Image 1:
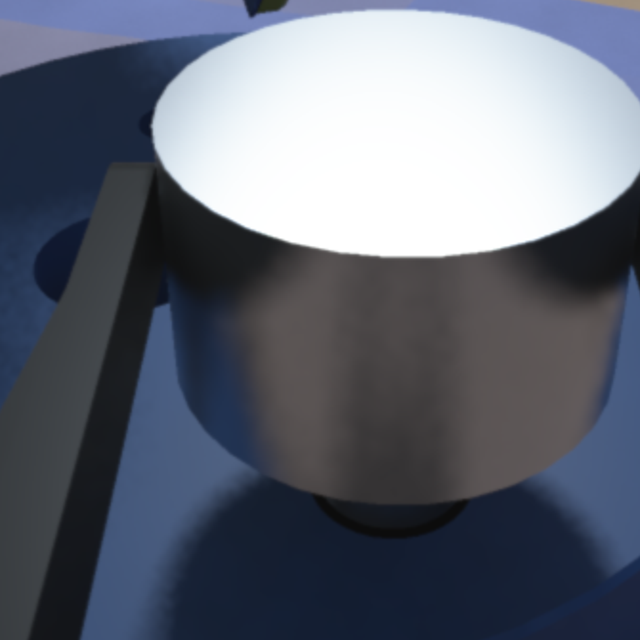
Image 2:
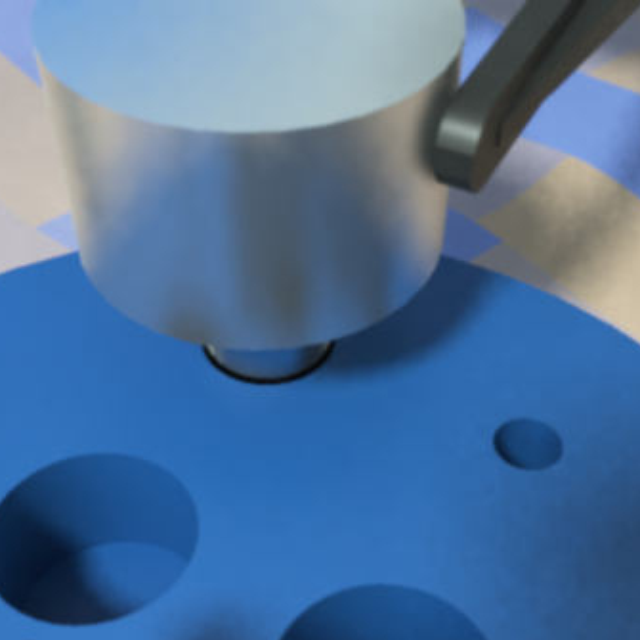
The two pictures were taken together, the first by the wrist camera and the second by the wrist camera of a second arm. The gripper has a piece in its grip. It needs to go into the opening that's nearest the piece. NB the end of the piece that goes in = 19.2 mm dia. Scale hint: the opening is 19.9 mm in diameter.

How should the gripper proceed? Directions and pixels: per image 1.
It's lined up and straight, so slide it straight in.
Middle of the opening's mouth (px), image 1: [391, 474]
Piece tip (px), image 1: [390, 472]
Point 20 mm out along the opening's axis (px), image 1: [394, 350]
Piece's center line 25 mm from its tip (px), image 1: [395, 314]
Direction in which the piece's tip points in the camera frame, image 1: [-0.01, 0.84, 0.55]
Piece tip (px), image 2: [268, 336]
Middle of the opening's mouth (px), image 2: [268, 336]
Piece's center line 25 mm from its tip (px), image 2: [261, 200]
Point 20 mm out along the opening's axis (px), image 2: [263, 231]
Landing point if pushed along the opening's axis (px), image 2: [268, 337]
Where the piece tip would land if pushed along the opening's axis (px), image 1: [390, 474]
